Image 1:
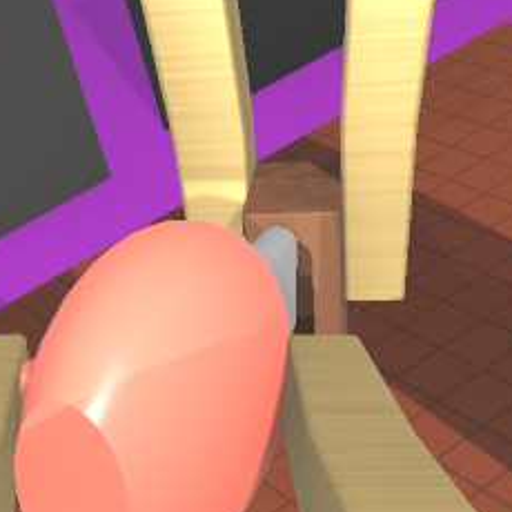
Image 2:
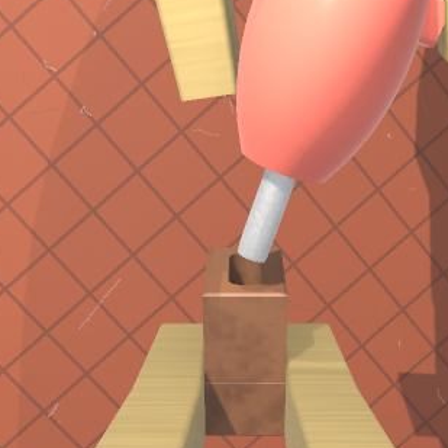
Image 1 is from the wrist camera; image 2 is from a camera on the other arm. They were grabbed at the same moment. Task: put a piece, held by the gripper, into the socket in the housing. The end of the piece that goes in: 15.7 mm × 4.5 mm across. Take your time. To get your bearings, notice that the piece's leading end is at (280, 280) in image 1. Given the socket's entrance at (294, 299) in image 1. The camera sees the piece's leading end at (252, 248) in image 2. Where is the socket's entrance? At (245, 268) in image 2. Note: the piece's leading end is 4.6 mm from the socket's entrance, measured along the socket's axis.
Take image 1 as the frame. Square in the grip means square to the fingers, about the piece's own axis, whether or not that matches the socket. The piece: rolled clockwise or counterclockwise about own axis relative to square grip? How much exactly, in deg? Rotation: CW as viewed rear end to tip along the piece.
counterclockwise, 3°

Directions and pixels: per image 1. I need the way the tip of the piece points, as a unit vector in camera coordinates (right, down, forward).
[0.47, -0.44, 0.77]

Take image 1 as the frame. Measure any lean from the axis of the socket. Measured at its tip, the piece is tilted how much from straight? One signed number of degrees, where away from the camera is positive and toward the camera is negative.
-7°

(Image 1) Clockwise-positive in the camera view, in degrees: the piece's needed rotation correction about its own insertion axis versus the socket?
-4°

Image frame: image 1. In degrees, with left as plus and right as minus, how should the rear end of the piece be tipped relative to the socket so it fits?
-18°

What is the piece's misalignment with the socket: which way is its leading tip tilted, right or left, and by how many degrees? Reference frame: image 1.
Right, 18 degrees

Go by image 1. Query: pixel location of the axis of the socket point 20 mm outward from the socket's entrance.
(284, 362)

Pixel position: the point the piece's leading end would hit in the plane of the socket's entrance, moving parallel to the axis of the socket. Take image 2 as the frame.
(252, 277)

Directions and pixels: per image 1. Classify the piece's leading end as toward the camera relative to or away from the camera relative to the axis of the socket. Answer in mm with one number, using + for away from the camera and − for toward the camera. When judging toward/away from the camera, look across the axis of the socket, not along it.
-4

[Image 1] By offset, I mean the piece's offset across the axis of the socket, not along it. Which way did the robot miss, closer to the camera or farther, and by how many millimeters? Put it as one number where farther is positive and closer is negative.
-4 mm

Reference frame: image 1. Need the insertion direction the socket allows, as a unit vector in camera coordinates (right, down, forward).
[0.15, -0.40, 0.90]

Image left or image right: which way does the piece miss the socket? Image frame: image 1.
Image left

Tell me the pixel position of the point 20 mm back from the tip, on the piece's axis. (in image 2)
(299, 121)

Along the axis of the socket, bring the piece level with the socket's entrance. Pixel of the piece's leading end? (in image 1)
(283, 267)

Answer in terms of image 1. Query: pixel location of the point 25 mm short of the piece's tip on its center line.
(194, 368)

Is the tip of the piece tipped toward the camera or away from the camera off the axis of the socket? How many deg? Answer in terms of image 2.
toward, 4°

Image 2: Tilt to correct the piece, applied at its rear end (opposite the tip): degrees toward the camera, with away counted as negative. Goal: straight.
4°
